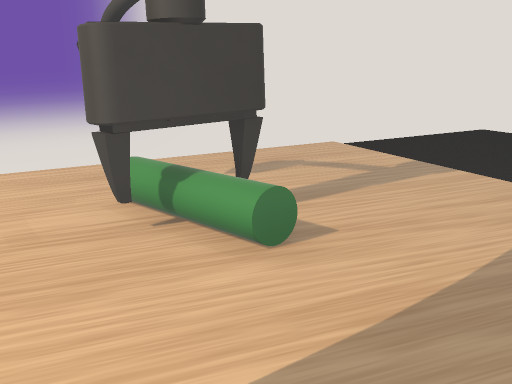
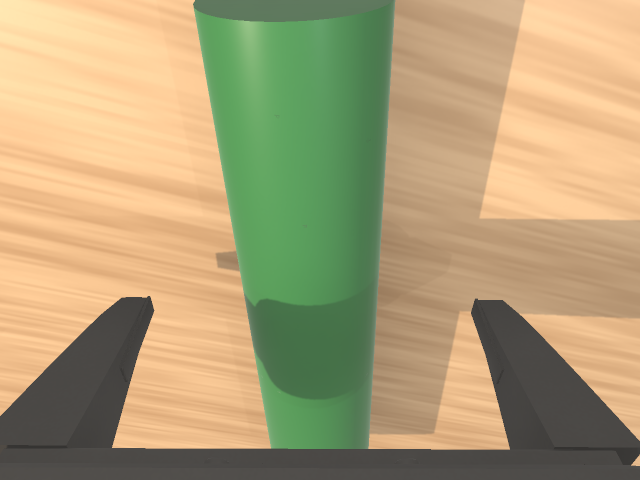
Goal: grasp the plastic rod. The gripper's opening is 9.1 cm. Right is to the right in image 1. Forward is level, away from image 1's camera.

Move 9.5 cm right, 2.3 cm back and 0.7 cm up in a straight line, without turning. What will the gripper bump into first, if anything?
The plastic rod
